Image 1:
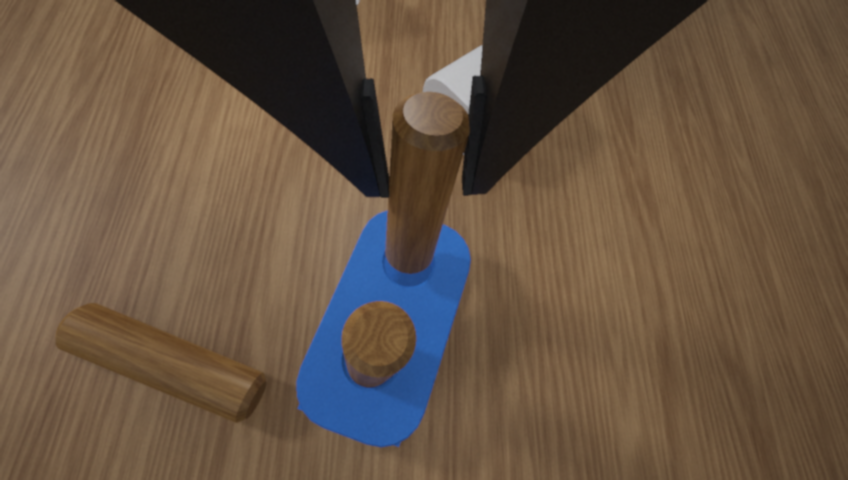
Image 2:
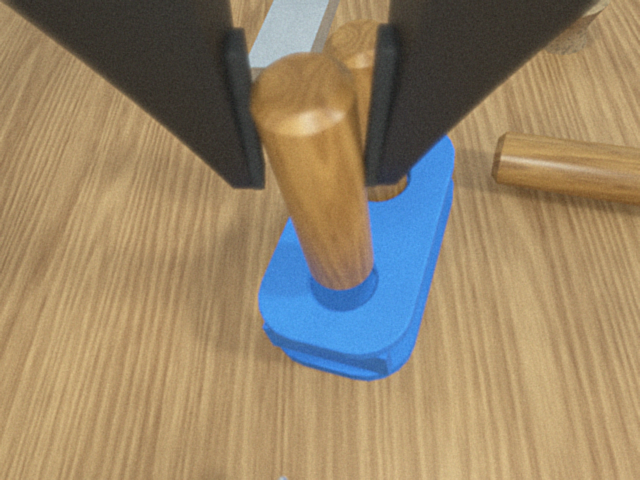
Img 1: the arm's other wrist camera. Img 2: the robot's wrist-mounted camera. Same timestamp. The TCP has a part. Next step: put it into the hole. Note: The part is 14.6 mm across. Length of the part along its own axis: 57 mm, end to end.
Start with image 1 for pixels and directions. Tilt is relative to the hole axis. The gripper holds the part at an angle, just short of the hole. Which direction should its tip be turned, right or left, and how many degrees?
Left, 5 degrees
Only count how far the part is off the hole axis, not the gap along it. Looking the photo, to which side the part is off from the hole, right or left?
Left
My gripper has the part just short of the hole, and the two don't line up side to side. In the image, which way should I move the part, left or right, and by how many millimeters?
Right, 0.8 mm
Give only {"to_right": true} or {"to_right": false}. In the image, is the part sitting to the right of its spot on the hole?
{"to_right": false}
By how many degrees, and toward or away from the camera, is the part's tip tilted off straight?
5 degrees, toward the camera.
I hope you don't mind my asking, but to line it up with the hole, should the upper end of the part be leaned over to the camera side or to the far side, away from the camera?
Camera side
